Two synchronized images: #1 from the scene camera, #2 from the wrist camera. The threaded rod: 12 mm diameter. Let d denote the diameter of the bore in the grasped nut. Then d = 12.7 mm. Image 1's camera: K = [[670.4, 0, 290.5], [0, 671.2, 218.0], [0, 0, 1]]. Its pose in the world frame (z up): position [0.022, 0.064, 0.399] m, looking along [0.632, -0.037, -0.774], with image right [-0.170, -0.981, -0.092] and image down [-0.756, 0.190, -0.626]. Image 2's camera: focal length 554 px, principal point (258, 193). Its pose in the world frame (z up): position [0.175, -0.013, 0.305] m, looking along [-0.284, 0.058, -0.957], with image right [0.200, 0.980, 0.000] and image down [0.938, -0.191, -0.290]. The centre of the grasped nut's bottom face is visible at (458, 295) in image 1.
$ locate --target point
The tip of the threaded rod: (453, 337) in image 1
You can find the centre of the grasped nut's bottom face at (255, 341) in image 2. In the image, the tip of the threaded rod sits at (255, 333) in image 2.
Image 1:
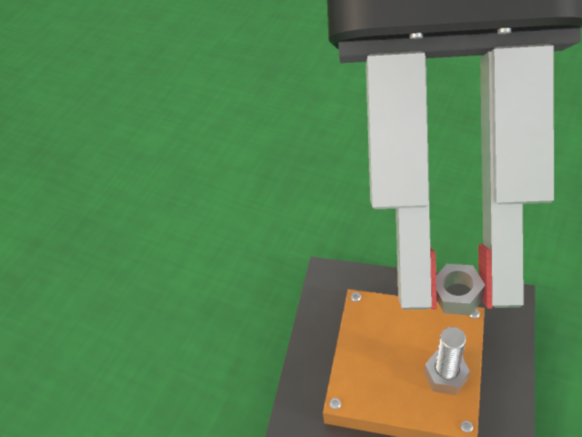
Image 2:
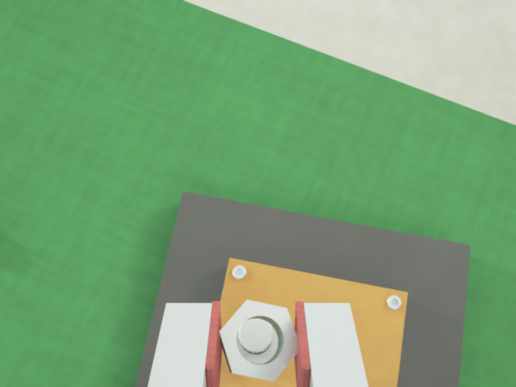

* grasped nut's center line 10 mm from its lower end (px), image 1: (458, 283)
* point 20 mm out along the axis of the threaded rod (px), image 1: (457, 315)
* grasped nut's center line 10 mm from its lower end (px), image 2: (260, 339)
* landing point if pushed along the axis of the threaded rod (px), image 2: (256, 344)
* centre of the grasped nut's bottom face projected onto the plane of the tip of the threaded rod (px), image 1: (451, 330)
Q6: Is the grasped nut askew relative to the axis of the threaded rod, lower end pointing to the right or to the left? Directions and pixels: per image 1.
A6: right
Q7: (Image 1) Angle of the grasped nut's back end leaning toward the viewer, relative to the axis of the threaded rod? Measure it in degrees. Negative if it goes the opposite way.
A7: 2
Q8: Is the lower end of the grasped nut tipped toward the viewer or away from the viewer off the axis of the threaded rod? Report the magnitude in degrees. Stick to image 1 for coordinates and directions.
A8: 2° away
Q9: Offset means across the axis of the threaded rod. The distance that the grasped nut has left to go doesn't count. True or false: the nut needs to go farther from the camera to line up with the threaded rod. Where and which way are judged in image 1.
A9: False
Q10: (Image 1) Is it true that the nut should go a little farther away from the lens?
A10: No
